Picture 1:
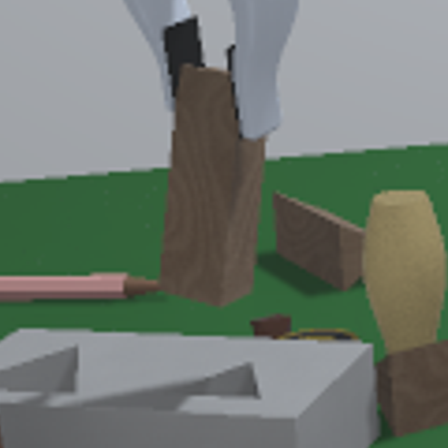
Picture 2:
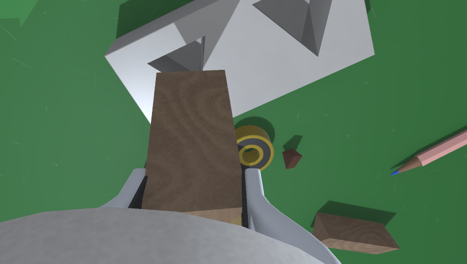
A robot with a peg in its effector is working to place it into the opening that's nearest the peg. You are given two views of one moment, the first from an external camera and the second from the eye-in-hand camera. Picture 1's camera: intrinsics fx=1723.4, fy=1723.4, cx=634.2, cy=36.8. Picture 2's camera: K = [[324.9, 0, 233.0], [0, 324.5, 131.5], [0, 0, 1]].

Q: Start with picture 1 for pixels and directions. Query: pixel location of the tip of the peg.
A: (210, 296)
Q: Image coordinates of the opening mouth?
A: (224, 384)
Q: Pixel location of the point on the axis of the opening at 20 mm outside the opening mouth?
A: (219, 327)
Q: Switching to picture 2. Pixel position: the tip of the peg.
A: (192, 87)
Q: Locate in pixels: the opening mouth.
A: (184, 66)
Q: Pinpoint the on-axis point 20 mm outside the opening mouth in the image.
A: (184, 79)
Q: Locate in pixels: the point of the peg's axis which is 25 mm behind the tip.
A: (193, 121)
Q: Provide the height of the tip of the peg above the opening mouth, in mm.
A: 29.8
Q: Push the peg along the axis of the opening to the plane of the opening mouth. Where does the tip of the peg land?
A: (191, 66)
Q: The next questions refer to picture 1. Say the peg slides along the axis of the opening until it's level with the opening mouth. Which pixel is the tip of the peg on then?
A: (218, 381)
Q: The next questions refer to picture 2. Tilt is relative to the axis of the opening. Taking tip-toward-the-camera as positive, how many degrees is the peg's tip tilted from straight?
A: 13 degrees
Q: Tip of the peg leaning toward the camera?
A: Yes
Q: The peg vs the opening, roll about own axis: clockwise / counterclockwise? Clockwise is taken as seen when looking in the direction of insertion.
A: Clockwise
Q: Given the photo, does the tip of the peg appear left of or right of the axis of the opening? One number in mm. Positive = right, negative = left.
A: 3.6
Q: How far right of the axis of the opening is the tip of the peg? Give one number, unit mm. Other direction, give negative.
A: 3.6
